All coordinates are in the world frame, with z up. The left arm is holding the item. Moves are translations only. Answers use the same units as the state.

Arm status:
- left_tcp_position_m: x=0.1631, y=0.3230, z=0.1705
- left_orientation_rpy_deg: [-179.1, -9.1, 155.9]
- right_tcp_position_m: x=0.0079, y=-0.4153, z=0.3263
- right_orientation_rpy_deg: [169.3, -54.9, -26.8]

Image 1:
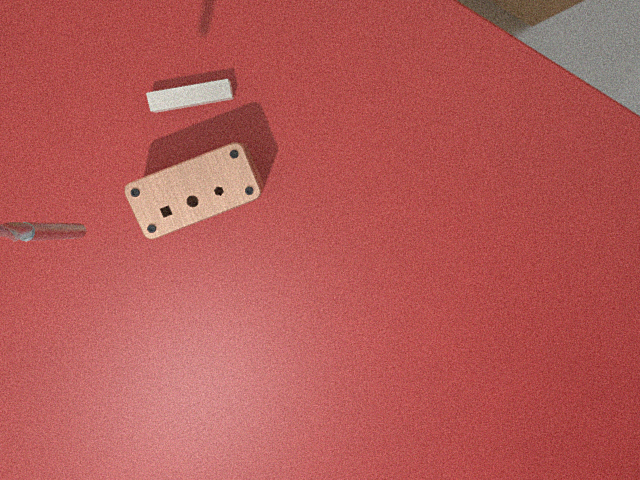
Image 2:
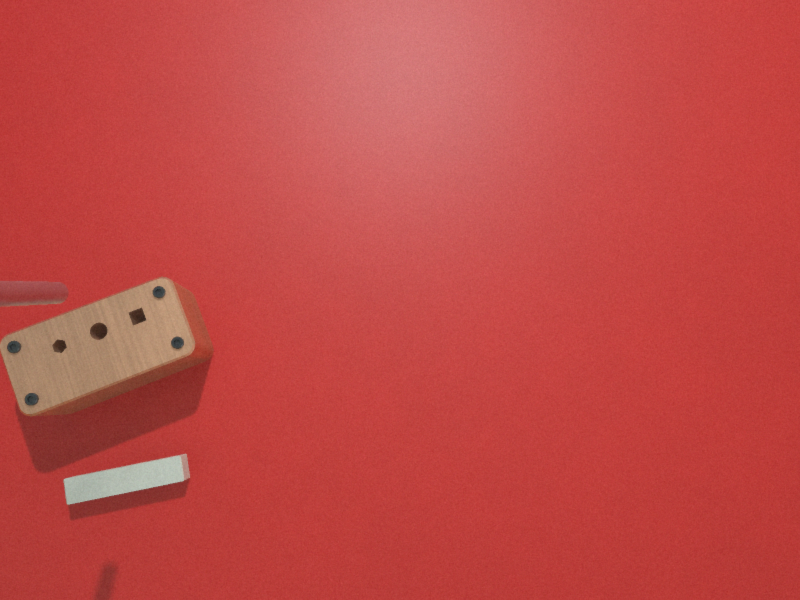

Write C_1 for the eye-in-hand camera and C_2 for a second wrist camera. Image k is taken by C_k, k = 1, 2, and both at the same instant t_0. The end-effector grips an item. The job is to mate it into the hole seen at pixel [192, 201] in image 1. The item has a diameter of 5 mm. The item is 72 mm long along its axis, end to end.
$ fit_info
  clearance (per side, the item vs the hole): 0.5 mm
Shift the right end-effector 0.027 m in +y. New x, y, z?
x=0.0079, y=-0.3883, z=0.3263
